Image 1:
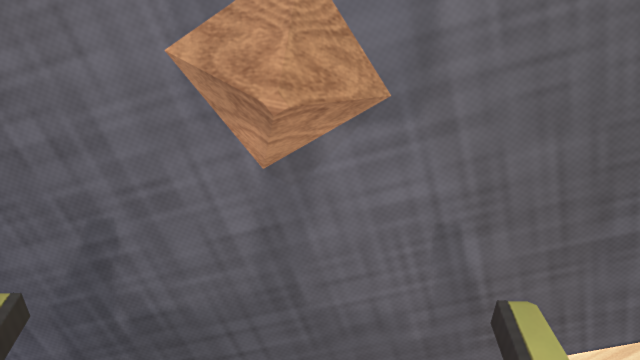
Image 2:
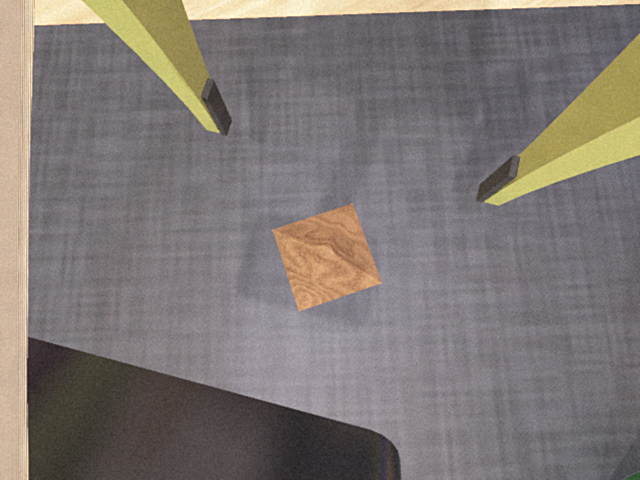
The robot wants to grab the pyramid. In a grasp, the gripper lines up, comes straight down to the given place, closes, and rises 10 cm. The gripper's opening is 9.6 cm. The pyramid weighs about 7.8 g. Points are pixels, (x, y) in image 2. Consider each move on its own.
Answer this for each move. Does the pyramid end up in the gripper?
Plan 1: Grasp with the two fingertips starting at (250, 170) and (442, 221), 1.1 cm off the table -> No
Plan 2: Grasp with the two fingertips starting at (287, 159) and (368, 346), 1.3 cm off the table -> No
